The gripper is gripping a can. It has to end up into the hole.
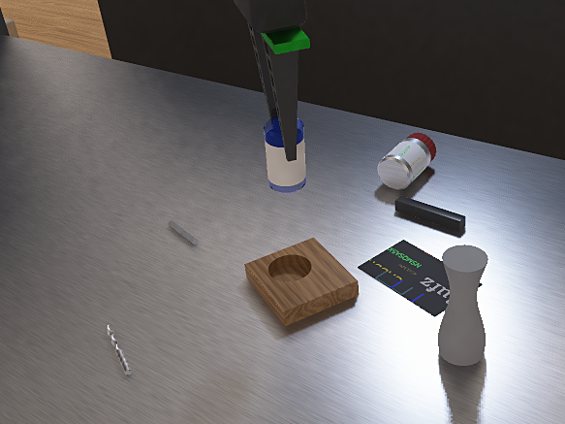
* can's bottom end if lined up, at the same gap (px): [279, 184]
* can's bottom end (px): [287, 183]
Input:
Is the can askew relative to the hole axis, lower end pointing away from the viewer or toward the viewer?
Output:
away
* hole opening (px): [289, 267]
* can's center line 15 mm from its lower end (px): [286, 167]
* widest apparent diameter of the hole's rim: 44 px
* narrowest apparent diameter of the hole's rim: 27 px
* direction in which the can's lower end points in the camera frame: [0.07, 0.78, 0.62]
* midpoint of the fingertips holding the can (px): [285, 148]
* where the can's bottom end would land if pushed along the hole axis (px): [297, 266]
